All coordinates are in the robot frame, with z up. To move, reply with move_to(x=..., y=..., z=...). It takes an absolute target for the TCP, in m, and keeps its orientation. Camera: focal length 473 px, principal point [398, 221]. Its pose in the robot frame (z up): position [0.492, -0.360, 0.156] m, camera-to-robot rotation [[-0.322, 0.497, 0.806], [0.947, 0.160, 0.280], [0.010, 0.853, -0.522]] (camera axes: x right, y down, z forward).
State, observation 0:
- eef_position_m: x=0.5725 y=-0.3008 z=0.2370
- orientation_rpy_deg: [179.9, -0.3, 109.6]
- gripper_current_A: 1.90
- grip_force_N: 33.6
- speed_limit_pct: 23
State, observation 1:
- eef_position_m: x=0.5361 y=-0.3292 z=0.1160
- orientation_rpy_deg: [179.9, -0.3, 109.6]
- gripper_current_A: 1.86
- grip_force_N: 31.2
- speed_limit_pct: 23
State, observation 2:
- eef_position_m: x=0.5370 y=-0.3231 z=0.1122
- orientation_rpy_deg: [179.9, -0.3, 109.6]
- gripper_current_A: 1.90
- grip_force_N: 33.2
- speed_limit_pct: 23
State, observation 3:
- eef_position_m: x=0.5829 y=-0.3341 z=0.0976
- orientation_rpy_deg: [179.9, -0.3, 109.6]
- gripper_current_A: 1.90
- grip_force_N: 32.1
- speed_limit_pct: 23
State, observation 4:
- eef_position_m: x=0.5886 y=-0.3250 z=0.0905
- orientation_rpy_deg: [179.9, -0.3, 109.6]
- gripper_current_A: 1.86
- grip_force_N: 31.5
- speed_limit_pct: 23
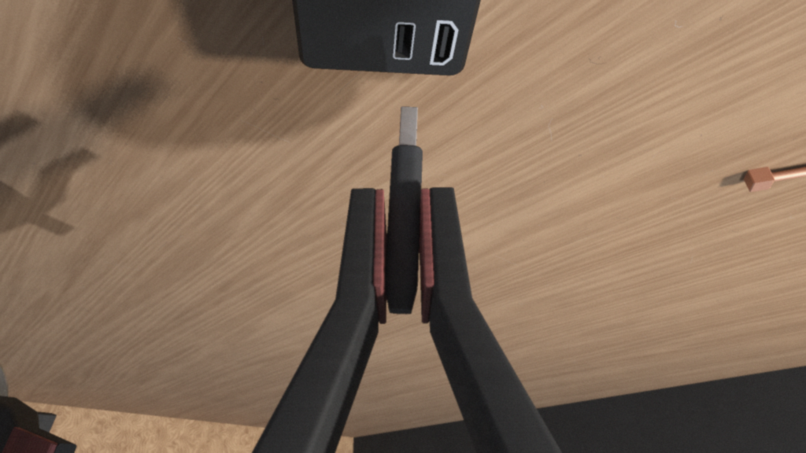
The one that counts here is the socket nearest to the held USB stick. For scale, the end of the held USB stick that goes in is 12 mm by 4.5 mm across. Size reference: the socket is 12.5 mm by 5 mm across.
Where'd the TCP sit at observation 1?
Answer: x=0.5361 y=-0.3292 z=0.1160

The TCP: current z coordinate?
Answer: 0.0905
